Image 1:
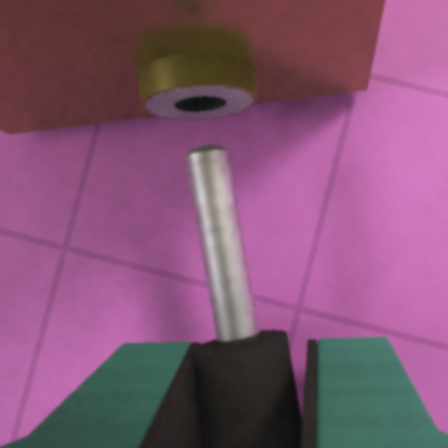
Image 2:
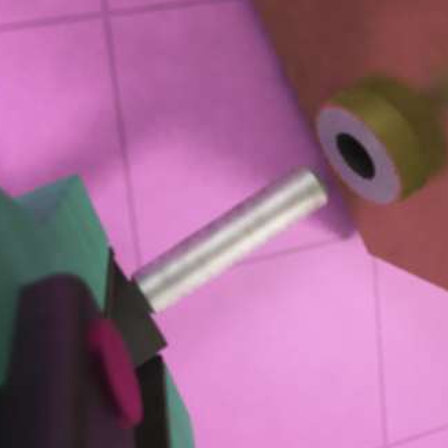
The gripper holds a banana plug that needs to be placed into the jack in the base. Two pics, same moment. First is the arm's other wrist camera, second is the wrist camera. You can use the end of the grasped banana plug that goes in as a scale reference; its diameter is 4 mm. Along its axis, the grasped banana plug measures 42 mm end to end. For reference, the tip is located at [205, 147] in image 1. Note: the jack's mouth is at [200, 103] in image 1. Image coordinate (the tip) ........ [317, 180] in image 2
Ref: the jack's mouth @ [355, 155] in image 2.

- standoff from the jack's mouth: 4 mm
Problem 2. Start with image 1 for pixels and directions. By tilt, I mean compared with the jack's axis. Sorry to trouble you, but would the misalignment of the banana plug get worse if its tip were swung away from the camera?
No
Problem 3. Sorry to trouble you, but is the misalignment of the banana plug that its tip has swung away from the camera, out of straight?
No
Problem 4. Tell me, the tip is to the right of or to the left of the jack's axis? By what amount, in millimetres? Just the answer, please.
0 mm
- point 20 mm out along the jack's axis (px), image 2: [160, 284]
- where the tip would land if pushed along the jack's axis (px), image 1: [200, 104]
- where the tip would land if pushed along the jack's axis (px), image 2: [354, 155]
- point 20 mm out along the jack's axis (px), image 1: [224, 323]
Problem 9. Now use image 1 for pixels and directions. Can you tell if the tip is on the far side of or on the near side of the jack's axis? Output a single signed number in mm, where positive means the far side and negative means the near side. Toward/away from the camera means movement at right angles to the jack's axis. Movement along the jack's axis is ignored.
0
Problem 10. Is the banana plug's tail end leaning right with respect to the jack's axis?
yes
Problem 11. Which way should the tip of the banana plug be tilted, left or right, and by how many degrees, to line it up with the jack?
Right, 4 degrees
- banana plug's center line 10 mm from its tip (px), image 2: [218, 245]
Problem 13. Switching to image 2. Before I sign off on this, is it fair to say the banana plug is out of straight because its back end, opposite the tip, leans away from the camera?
Yes
